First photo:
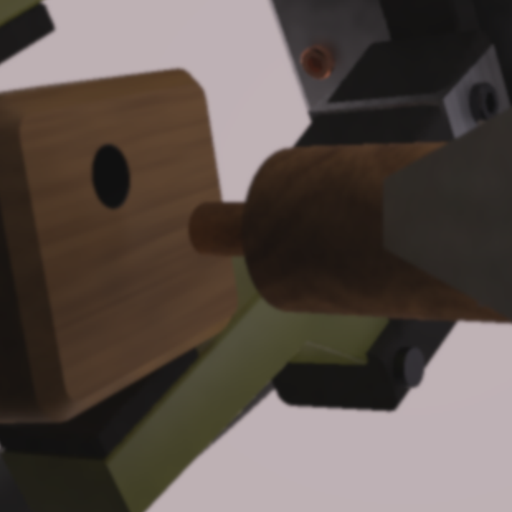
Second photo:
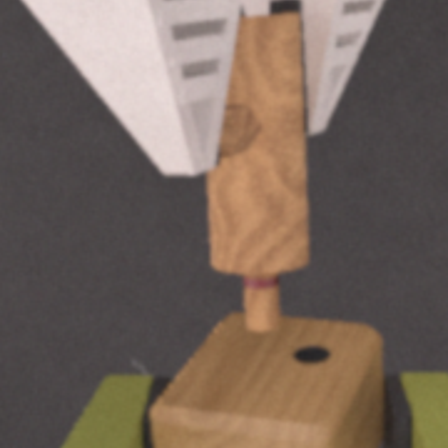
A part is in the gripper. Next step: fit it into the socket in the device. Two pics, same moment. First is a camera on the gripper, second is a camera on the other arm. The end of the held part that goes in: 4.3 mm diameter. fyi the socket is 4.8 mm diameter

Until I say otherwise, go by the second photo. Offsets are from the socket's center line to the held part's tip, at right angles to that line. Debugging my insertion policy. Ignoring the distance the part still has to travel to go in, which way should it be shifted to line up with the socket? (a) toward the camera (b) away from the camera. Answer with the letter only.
b
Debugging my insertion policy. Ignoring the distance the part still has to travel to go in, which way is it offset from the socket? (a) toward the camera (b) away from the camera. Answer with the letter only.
a
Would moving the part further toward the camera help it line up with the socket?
No
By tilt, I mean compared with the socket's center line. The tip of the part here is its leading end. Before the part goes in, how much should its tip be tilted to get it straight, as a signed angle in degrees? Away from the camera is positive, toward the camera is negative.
+10°
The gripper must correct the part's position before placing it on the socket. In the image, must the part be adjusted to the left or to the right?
To the right
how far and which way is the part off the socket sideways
6 mm left
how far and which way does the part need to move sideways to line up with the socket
6 mm right
